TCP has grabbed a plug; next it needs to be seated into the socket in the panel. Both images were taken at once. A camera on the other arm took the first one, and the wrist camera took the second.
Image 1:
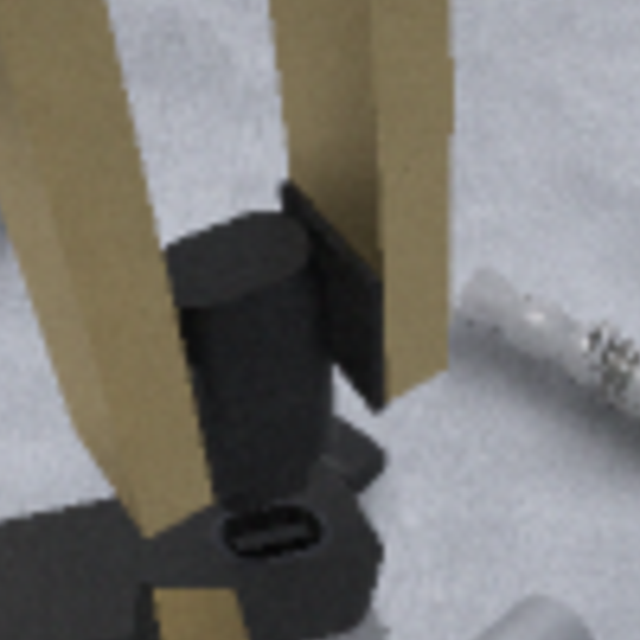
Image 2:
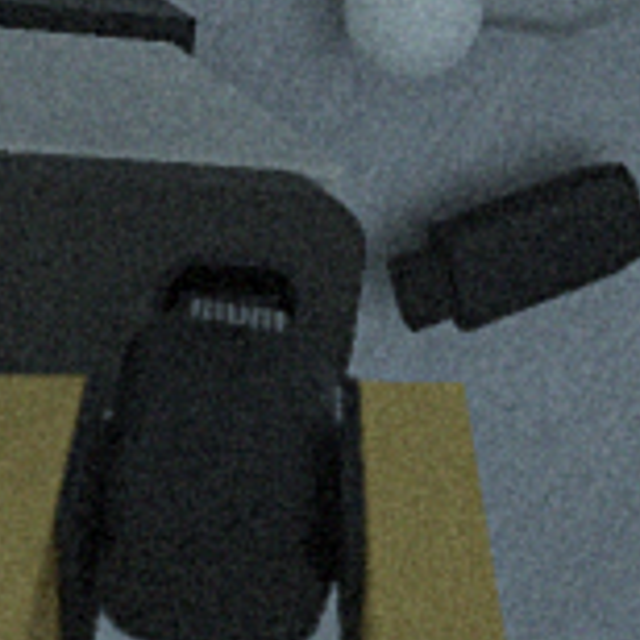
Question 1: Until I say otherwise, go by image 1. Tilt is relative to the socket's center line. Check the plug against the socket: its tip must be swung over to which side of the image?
Left

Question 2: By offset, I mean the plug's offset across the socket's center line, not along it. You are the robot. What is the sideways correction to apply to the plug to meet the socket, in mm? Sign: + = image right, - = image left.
+2.0 mm

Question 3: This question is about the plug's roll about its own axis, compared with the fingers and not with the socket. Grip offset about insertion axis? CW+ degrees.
+9°

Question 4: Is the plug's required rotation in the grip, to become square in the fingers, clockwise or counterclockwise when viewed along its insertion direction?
Counterclockwise

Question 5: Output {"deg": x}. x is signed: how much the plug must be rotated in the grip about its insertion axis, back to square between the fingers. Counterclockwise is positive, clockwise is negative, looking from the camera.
{"deg": 9}

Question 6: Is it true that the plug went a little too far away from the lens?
No

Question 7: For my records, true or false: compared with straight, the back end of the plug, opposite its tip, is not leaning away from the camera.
True

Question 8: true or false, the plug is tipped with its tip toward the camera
false
